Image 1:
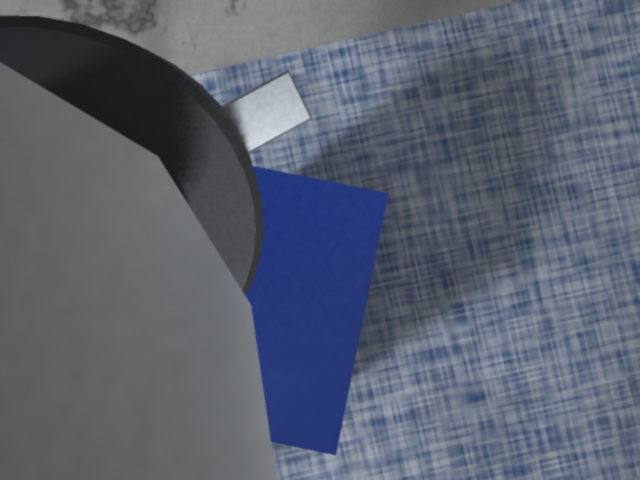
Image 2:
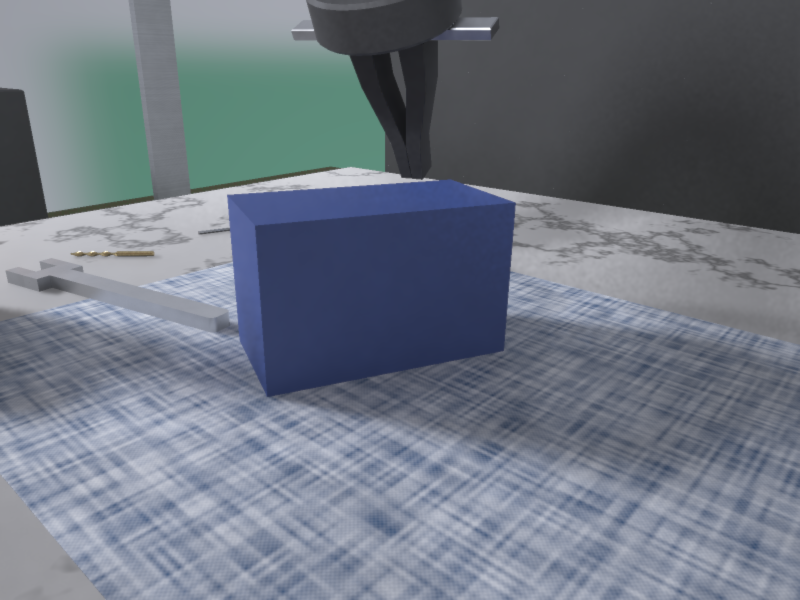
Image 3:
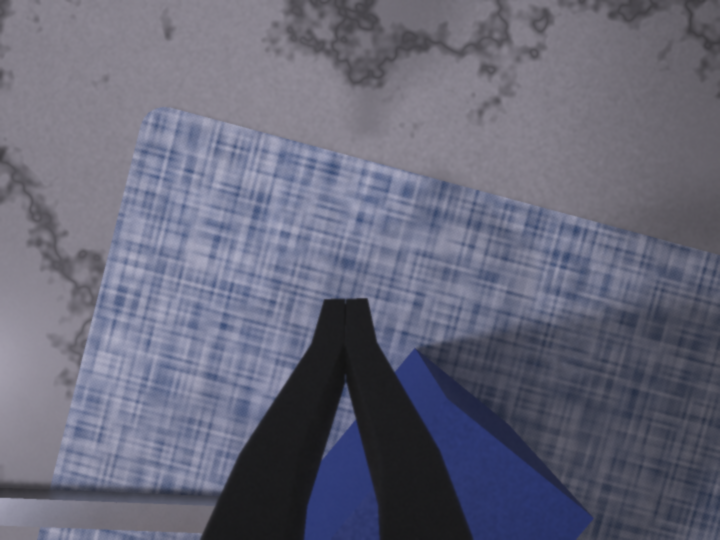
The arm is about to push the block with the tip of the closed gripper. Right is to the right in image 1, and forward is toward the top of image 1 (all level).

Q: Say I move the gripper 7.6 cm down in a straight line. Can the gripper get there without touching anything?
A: No.
